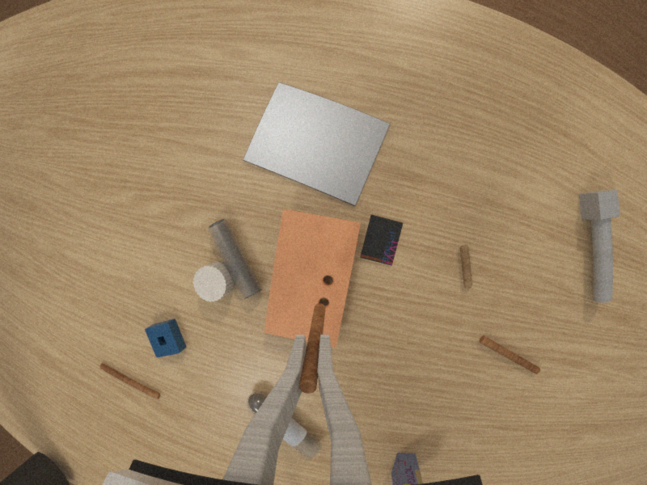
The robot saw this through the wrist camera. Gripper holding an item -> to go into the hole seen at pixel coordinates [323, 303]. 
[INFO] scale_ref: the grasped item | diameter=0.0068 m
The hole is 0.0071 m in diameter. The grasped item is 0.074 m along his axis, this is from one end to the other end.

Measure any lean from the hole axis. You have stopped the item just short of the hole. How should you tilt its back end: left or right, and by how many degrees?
Left, 3°
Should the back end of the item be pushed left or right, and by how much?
Left, 3°
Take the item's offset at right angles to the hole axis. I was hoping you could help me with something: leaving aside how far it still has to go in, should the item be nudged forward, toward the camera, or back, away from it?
back
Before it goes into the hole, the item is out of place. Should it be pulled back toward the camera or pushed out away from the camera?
Pushed out
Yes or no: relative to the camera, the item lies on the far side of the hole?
No
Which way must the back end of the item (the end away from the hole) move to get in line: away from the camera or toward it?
Toward it
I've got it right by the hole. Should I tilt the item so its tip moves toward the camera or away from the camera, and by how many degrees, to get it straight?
Tip away from the camera, 8°
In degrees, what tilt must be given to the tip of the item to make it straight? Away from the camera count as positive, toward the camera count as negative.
+8°
